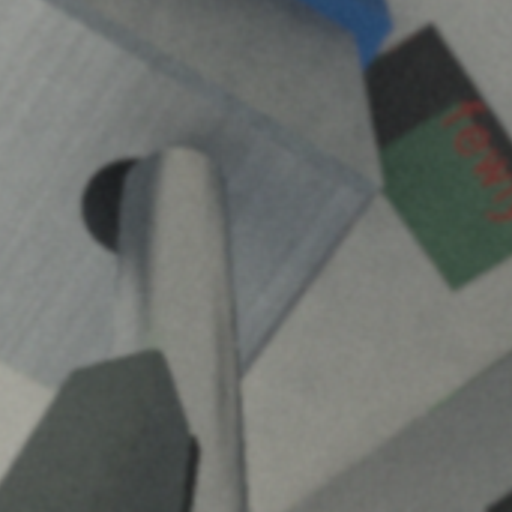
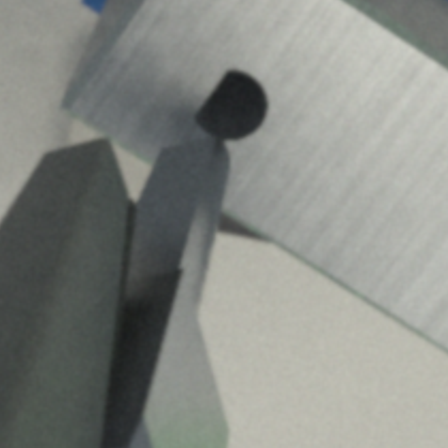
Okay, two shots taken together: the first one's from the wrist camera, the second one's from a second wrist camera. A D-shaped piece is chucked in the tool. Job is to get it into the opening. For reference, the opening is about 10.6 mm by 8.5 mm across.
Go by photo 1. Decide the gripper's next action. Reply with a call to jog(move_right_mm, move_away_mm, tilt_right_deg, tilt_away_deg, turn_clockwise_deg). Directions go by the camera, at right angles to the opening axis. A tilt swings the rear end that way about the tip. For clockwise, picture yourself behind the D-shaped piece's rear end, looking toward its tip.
jog(-3.4, 5.6, -6, -7, -40)
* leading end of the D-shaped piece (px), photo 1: (175, 193)
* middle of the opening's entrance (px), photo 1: (134, 207)
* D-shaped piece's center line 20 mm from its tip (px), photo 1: (174, 335)
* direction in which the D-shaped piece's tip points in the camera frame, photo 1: [-0.09, -0.37, 0.92]
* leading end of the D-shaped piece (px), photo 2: (194, 161)
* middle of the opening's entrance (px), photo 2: (230, 105)
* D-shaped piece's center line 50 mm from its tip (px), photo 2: (117, 394)
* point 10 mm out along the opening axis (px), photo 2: (229, 138)
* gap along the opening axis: 7.1 mm
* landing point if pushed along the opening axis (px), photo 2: (196, 136)
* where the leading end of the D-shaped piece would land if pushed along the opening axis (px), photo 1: (181, 162)
